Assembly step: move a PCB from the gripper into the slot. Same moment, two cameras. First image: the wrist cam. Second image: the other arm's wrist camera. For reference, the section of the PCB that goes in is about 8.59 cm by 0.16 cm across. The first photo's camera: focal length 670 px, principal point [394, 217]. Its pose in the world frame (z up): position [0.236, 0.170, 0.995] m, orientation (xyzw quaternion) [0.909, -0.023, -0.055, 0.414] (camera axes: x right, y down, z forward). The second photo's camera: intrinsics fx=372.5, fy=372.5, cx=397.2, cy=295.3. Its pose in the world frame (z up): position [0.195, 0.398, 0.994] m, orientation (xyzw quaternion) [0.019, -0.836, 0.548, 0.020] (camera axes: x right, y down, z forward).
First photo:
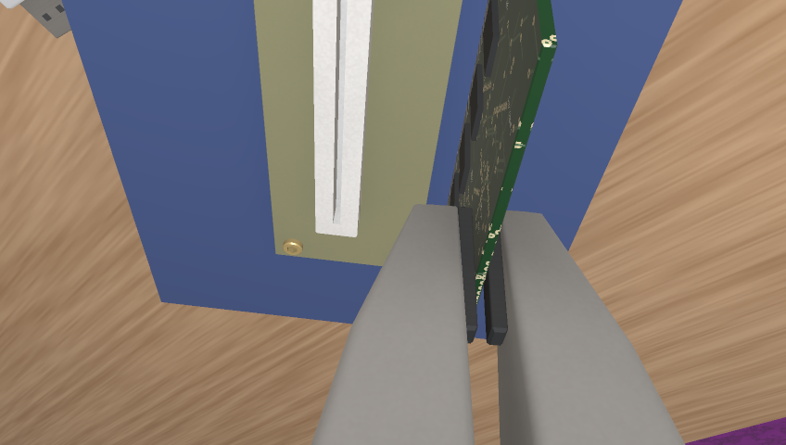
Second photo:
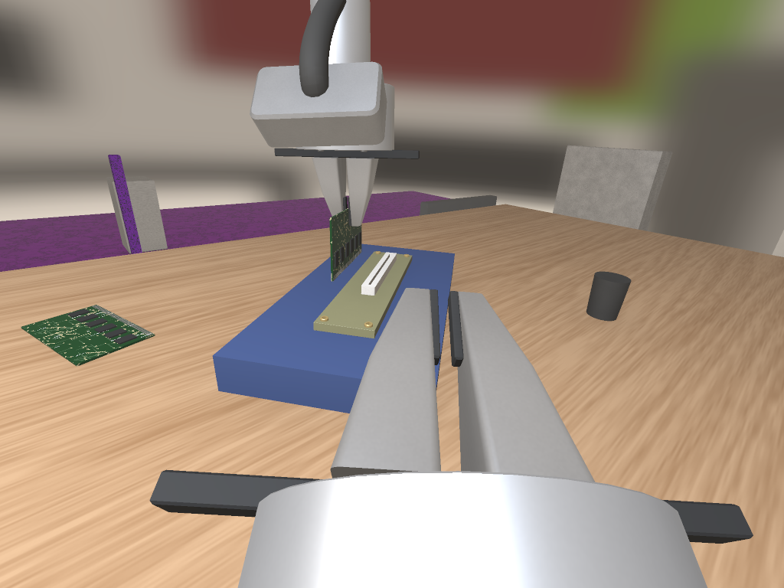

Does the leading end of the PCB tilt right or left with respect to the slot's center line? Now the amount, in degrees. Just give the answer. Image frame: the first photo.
left, 1°
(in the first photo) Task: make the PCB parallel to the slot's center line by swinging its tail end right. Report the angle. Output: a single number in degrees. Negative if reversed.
-1
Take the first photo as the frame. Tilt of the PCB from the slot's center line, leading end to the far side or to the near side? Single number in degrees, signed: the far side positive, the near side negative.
-1
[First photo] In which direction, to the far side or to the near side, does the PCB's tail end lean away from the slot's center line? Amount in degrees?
far side, 1°
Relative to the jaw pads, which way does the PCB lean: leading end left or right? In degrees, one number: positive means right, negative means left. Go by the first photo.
2
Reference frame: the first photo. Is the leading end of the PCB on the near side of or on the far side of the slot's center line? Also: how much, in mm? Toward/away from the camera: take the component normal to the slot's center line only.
near side, 10 mm
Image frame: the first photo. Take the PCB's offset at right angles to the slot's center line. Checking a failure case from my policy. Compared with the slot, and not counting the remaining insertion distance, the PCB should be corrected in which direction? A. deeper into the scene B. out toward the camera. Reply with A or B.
A
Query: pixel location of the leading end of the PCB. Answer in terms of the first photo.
[476, 77]
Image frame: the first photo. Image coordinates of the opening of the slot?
[339, 94]
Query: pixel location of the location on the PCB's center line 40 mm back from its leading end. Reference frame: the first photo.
[479, 234]
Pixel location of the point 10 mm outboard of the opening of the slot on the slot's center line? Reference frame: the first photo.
[333, 125]
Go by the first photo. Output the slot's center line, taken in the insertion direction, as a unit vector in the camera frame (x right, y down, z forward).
[0.08, -0.75, 0.65]
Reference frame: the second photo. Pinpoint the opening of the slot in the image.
[381, 267]
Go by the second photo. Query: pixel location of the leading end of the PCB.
[348, 265]
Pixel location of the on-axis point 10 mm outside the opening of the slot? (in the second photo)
[381, 256]
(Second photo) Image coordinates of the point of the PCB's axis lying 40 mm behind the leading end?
[347, 219]
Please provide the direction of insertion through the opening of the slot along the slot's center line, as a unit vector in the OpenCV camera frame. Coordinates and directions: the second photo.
[-0.05, 0.92, 0.40]
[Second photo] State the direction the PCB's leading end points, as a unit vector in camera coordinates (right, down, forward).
[-0.04, 0.92, 0.38]
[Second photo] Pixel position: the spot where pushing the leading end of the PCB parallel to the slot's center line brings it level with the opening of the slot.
[348, 267]
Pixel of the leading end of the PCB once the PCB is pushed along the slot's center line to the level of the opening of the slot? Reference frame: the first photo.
[476, 69]
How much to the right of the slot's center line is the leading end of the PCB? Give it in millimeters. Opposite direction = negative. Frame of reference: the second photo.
-29
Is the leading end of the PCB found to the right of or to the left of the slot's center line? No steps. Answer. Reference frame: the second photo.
left
